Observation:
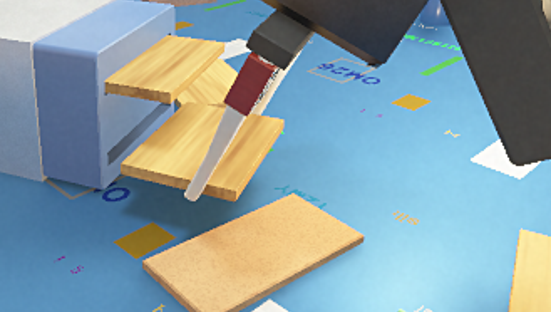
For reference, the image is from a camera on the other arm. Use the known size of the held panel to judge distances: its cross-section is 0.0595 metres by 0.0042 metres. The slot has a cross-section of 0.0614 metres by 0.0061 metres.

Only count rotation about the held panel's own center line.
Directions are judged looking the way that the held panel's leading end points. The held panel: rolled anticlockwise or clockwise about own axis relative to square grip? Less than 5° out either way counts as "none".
none
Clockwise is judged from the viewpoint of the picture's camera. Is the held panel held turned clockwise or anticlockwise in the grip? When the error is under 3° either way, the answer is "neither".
neither
